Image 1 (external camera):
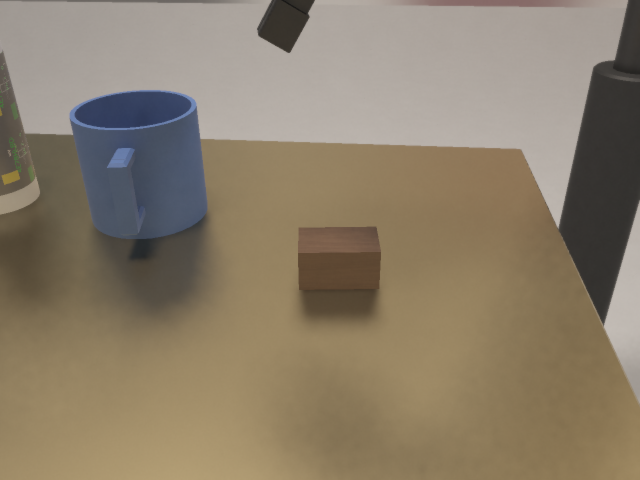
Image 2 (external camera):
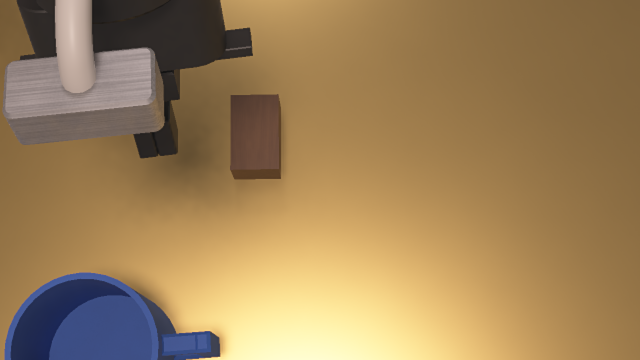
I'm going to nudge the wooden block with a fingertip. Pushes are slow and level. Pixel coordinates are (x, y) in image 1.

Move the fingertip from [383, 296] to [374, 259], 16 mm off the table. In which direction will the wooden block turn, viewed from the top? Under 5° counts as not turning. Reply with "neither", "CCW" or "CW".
CCW
